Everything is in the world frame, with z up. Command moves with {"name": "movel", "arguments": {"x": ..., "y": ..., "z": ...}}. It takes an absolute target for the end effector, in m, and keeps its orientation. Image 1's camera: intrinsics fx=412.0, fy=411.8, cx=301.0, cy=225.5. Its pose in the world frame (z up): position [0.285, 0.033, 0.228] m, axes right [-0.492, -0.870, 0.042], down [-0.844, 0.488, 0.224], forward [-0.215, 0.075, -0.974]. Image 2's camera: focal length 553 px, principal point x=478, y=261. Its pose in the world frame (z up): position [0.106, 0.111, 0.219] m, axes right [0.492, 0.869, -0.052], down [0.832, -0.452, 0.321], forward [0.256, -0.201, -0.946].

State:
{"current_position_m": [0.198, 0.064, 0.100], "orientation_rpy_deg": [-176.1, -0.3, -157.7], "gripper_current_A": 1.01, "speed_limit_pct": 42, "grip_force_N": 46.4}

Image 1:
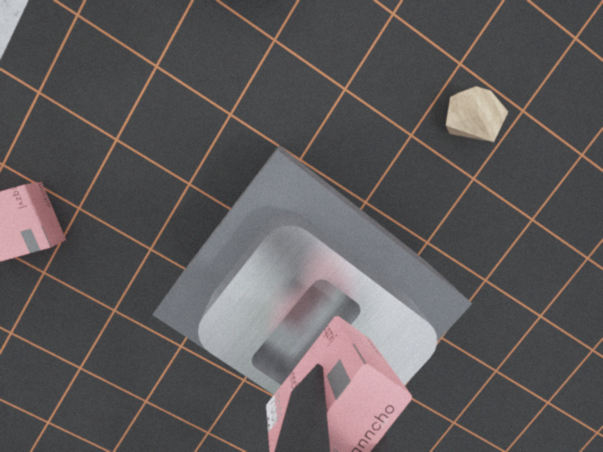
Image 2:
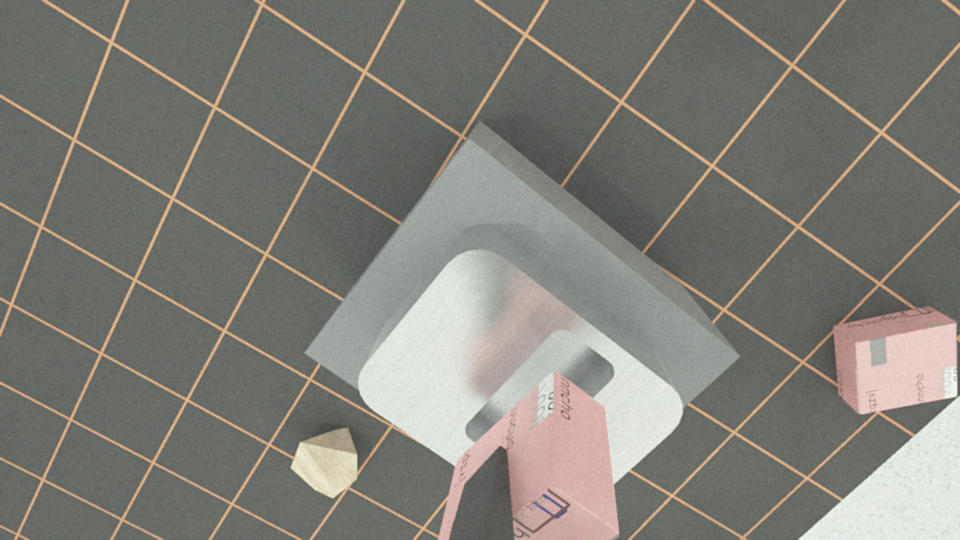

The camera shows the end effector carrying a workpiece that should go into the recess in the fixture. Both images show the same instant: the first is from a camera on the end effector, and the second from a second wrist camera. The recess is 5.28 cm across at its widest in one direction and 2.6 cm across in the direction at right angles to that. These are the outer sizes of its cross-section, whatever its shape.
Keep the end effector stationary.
{"name": "movel", "arguments": {"x": 0.198, "y": 0.064, "z": 0.100}}
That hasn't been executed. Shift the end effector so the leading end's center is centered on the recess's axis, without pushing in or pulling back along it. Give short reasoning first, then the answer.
Now at [0.198, 0.064, 0.100]
Move by [0.005, 0.002, 0.000]
x: 0.198 + 0.005 = 0.203
y: 0.064 + 0.002 = 0.066
z: 0.100 + 0.000 = 0.100
Final answer: {"name": "movel", "arguments": {"x": 0.203, "y": 0.066, "z": 0.100}}
